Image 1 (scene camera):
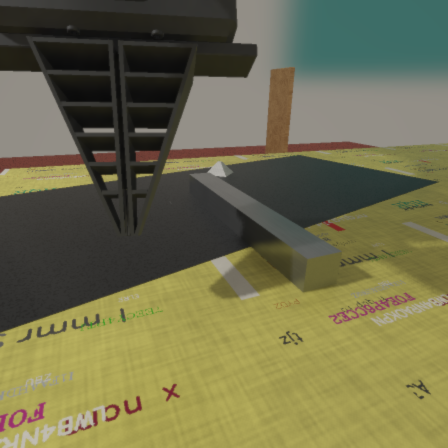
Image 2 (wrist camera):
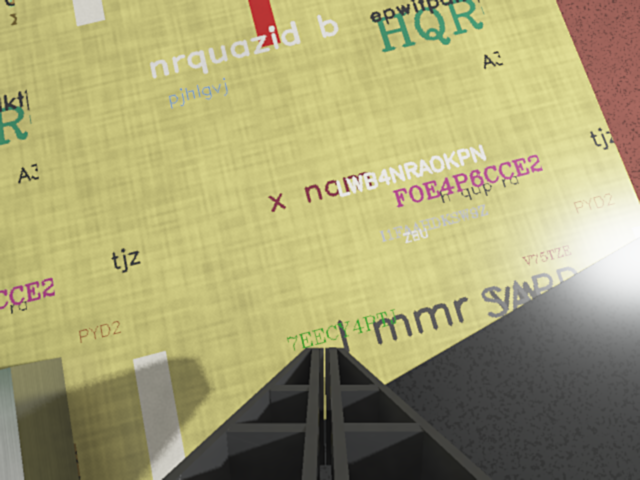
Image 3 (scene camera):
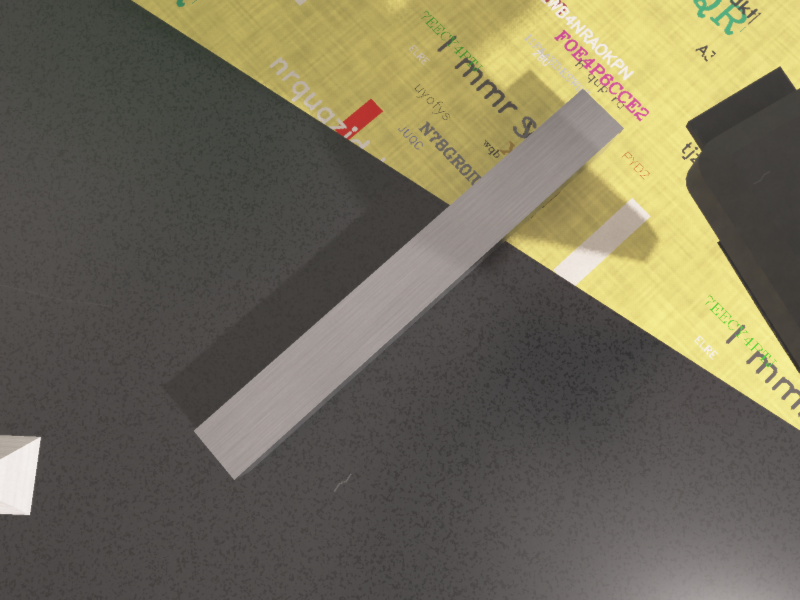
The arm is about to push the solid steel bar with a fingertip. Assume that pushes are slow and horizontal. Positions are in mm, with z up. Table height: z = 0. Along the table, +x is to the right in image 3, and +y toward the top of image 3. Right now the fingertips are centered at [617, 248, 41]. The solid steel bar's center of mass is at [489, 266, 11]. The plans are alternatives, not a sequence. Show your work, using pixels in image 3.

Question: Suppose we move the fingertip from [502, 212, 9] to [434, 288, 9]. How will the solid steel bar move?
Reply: Center of mass: [417, 278]
Path: [451, 410] to [286, 228]
Looking along the push, its line passes 26 mm left of the center of mass.
Pushing on the left turns it clockwise.
Answer: It slides, and turns clockwise by about 40° (seen from above).

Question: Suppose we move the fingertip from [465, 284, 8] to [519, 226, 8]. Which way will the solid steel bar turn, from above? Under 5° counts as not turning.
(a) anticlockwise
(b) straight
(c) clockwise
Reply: Center of mass: [417, 278]
Path: [360, 238] to [492, 376]
Looking along the push, its line passes 5 mm right of the center of mass.
Pushing on the right turns it counterclockwise.
Answer: a

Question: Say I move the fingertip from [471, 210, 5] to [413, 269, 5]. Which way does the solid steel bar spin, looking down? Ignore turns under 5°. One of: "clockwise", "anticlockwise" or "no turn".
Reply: Center of mass: [417, 278]
Path: [375, 415] to [237, 274]
Looking along the push, its line passes 52 mm left of the center of mass.
Pushing on the left turns it clockwise.
Answer: clockwise
